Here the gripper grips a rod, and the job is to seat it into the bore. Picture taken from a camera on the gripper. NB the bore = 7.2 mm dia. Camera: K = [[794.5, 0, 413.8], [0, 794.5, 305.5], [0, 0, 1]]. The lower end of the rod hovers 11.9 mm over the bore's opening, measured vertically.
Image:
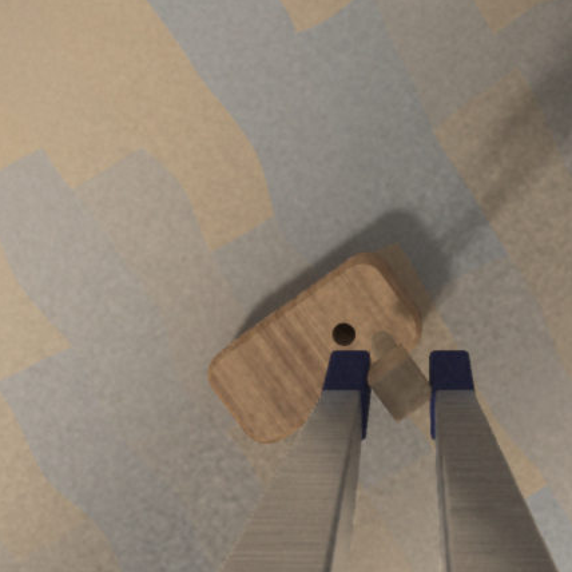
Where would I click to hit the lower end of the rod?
(382, 342)

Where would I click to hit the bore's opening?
(343, 334)

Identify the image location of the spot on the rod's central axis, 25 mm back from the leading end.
(388, 356)

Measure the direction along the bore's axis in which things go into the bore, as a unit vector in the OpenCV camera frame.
[0.00, -0.15, 0.99]

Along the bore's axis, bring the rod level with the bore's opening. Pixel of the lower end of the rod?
(383, 335)

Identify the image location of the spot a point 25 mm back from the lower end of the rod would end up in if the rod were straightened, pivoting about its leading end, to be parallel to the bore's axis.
(378, 361)

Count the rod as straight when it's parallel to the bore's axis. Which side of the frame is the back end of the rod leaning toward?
Right

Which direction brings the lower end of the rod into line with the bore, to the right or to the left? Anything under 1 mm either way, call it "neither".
left

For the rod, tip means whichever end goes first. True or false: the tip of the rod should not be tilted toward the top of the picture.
False

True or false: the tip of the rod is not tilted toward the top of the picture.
True

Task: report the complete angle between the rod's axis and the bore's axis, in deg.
6.7
